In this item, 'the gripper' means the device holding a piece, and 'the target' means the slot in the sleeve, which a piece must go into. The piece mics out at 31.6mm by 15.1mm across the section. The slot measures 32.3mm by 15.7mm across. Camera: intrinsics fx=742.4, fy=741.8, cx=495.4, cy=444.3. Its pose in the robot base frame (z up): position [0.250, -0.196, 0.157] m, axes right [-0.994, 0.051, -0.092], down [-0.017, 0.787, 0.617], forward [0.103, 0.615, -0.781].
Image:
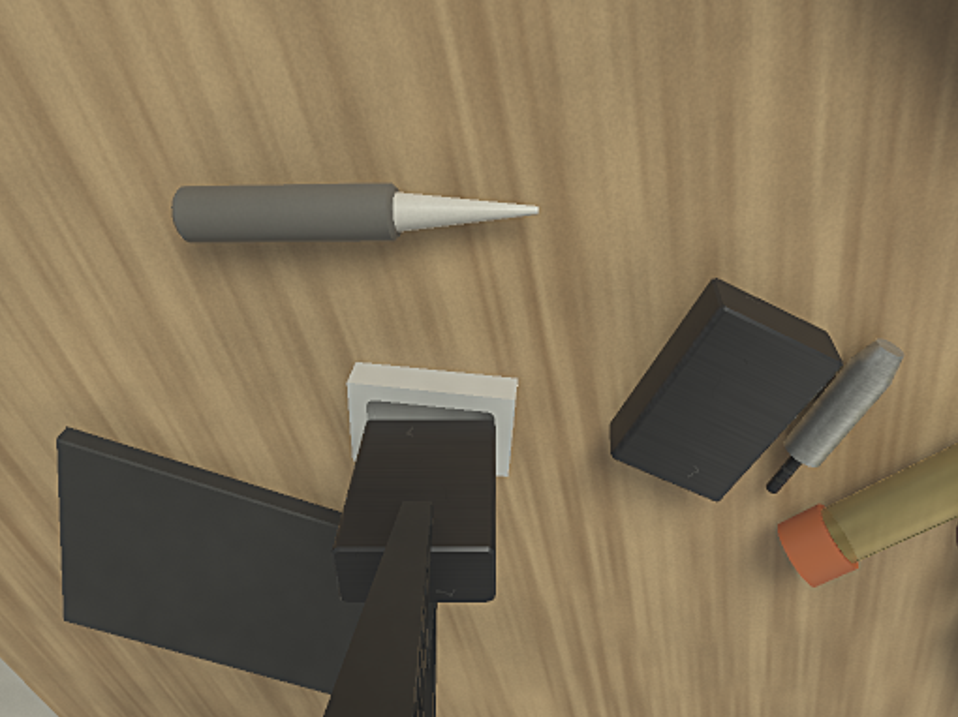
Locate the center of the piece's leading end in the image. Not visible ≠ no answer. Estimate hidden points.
[431, 443]
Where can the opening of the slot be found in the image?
[430, 431]
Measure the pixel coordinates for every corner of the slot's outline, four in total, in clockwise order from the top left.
[365, 399], [495, 412], [491, 461], [368, 448]
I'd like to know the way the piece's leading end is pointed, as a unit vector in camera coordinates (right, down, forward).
[0.00, -0.57, 0.82]
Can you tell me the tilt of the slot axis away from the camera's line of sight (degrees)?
38.6°
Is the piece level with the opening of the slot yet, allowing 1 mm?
no
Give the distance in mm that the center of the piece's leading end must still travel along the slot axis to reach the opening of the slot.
4.8 mm
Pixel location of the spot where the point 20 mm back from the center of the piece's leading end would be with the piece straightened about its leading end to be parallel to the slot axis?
[417, 497]
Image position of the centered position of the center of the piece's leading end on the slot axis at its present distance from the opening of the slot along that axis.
[427, 443]
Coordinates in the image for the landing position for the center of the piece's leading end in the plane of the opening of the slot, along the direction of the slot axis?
[434, 431]
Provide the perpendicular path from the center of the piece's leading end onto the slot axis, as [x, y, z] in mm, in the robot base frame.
[1.1, 0.0, 0.0]
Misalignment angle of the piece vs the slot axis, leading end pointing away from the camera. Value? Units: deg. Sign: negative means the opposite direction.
4.7
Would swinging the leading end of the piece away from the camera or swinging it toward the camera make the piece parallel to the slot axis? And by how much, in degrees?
toward, 4.7°
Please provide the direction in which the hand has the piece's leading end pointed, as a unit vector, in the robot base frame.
[0.09, 0.06, -0.99]
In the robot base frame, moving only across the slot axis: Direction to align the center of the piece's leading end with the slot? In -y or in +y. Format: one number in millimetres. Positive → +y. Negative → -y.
0.0
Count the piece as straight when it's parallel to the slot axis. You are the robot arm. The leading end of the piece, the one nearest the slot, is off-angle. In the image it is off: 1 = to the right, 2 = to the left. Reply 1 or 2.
2
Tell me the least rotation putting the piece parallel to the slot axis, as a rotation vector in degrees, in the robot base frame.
[-3, 5, 0]
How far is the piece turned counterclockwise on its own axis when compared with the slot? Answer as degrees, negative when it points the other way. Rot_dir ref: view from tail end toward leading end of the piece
3.6
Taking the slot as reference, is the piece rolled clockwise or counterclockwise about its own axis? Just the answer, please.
counterclockwise
